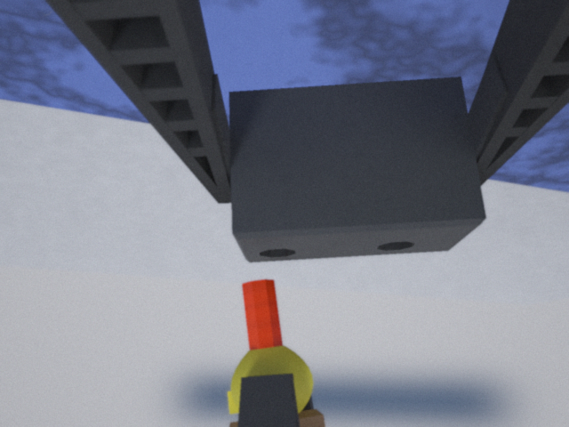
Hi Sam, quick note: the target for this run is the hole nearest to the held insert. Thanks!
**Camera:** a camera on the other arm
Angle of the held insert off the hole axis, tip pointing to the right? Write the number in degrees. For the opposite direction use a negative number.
-5
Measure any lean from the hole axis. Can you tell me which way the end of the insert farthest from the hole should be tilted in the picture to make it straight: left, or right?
Left
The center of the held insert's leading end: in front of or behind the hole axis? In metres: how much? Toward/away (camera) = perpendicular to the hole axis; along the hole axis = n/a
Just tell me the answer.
In front, 0.0028 m
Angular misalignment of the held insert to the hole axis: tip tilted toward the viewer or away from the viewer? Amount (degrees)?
Toward, 2 deg
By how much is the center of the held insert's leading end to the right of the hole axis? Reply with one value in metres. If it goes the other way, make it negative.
-0.0043
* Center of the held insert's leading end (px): (257, 282)
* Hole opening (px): (277, 253)
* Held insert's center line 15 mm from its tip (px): (267, 359)
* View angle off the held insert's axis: 83 deg
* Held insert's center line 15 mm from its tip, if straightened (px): (260, 359)
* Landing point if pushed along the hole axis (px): (256, 251)
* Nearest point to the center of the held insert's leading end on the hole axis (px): (279, 283)
